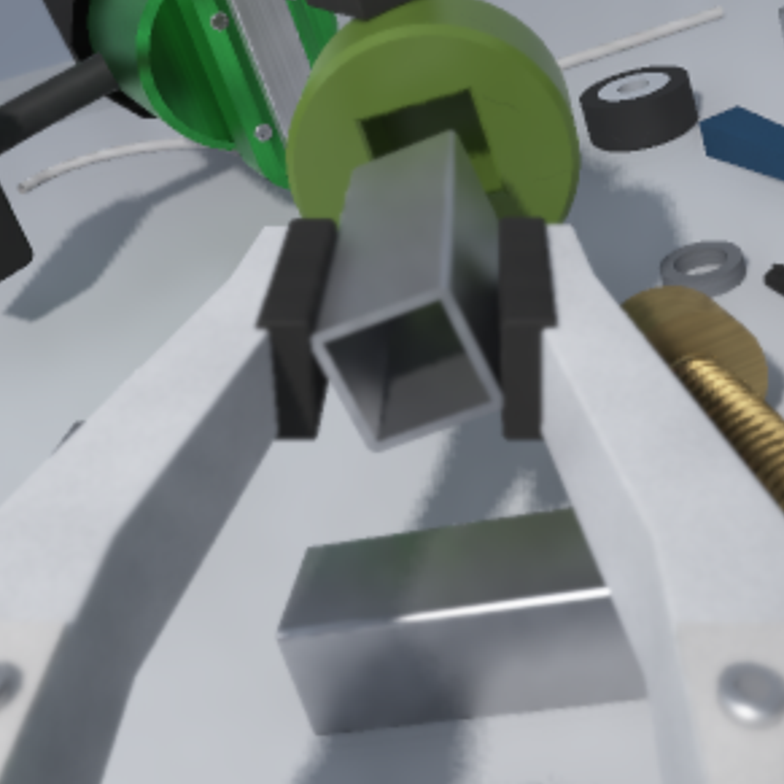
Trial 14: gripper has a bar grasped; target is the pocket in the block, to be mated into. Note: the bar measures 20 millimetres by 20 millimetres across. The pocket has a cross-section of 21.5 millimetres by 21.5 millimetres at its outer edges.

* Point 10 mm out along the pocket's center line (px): x=430, y=180
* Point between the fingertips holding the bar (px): x=418, y=270
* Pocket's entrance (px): x=432, y=158
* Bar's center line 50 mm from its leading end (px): x=408, y=361
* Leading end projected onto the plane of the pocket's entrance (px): x=429, y=158
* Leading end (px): x=425, y=198
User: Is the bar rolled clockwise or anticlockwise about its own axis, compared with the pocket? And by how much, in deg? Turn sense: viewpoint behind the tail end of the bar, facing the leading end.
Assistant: Anticlockwise, 6.5 degrees
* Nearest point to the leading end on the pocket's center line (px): x=428, y=198
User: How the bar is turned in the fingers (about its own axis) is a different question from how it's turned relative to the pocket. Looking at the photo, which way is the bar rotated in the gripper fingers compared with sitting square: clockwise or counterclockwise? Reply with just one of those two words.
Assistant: counterclockwise
